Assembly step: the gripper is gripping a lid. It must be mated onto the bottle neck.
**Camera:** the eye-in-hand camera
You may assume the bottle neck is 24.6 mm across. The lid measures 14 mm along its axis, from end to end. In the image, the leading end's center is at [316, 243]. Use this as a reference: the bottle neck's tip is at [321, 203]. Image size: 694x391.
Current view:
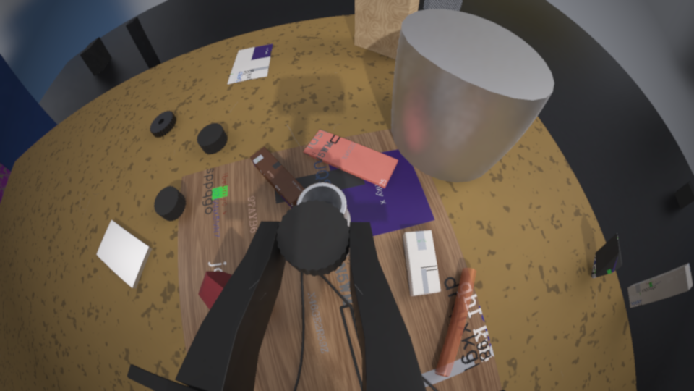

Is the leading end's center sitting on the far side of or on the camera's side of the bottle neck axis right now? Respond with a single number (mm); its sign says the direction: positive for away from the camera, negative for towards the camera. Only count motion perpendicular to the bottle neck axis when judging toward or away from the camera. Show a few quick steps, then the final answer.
Leading end at [316, 243], bottle neck at [321, 203]
Gap along the axis ≈ 1.5 mm
Pushed straight on, it lands at [317, 244]
Its miss has a component of 37.5 px towards the camera
Scale that way ≈ 1.97 px/mm
Offset = 37.5 / 1.97 = 19.0 mm
Final answer: -19.0
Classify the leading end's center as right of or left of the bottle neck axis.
Left
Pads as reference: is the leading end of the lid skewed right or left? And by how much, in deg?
0 deg
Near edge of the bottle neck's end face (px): [328, 225]
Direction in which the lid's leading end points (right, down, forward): [0.00, 0.45, 0.89]
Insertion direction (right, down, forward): [0.00, 0.45, 0.89]
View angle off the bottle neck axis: 26 deg
